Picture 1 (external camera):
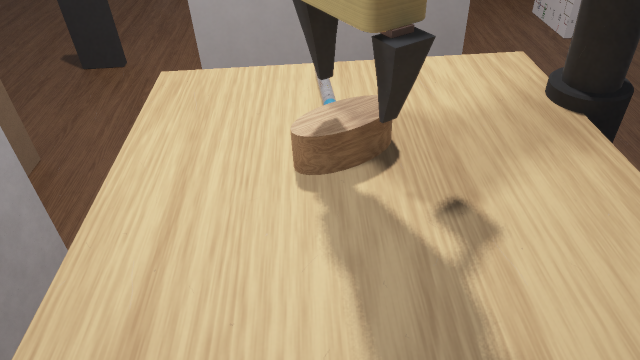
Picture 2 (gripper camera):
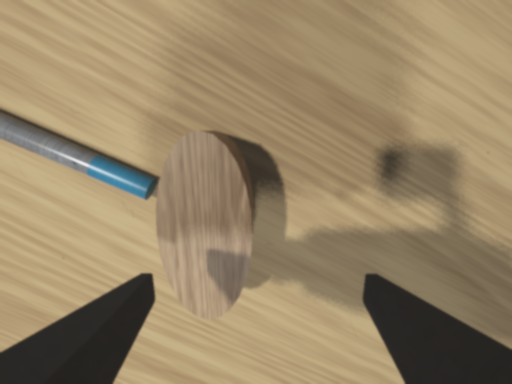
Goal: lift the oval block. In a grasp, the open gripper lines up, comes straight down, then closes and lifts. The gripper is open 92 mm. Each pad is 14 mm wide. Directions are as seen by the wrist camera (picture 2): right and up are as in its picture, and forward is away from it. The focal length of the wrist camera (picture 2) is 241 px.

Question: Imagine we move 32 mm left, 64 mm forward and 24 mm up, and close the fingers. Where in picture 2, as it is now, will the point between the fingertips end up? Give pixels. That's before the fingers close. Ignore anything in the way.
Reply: (211, 216)

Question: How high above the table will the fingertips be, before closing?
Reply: 12 mm

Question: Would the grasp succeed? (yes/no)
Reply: yes

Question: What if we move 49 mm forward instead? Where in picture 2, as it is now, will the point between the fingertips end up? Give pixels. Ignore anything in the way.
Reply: (257, 256)
